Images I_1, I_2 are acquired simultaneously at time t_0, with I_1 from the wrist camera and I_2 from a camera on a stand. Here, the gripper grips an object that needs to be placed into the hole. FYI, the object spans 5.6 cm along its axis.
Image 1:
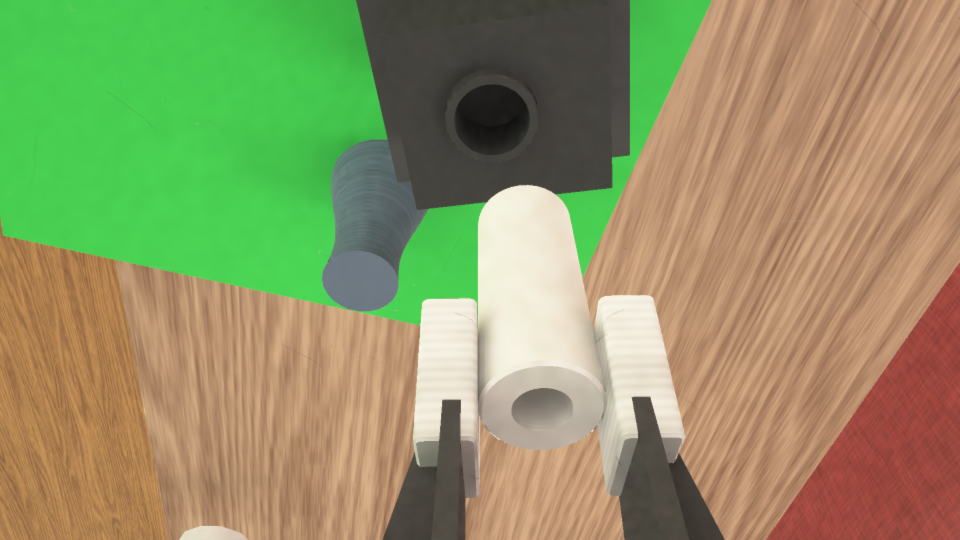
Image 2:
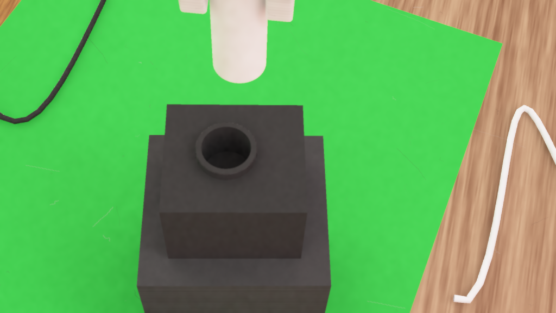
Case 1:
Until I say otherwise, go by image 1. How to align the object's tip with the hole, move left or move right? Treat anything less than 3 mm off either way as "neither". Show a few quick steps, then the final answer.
Tip at [524, 225], hole at [491, 120]
Gap along the axis ≈ 62.4 mm
Pushed straight in, it lands at [513, 115]
Its miss has a component of 21.5 px right
Scale that way ≈ 3.3 px/mm
Offset = 21.5 / 3.3 = 6.5 mm
=> Left
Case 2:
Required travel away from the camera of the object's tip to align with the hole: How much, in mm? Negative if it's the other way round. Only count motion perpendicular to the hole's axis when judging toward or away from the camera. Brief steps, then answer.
Image 1: tip at [524, 225], hole at [491, 120]
Image 2: tip at [239, 61], hole at [226, 147]
Let g be the gap along the axis, d the offset away from image 1's camera, and s the offset to the right in image 1
s ≈ 6.5 mm
In image 1 it looks 23.7 mm out along the axis: 0.4 g + 0.92 d - 0.04 s = 23.7
In image 2 it looks 33.8 mm out along the axis: 0.54 g - 0.84 d - 0.08 s = 33.8
Solving: g = 62.1 mm, d = -0.9 mm
=> 0.9
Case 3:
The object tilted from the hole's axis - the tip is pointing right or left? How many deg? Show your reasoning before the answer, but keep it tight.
Tip at [524, 225]
50 mm back along its center line: [539, 383]
If it were straight, that would be at [539, 383]
The difference has a component of 0.0 px right
At about 5.91 px/mm, that's 0.0 / 5.91 = 0.0 mm
Its back end leans asin(0.0 / 50) = 0° that way
=> 0°
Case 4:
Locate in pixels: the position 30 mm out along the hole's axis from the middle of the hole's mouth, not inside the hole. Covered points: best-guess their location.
[493, 166]
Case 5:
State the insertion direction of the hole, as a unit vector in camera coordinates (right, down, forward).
[0.00, -0.59, 0.81]
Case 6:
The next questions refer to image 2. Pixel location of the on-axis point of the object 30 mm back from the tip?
[238, 10]
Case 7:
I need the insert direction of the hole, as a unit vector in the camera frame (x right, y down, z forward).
[-0.03, 0.53, 0.85]
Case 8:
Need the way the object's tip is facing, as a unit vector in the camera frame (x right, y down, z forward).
[-0.03, 0.53, 0.85]
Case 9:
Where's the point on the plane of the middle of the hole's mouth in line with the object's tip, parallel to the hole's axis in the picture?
[240, 146]
